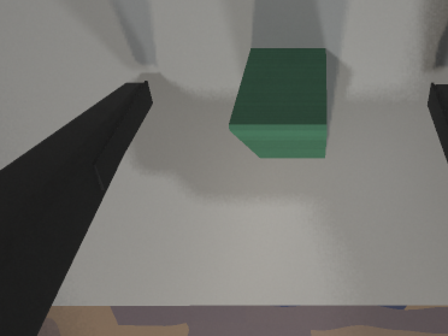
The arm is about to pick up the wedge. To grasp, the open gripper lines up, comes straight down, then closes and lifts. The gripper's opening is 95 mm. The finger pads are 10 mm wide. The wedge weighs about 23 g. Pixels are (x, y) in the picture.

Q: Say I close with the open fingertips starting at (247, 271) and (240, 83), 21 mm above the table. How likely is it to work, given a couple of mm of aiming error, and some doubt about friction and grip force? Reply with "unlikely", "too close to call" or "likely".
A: unlikely
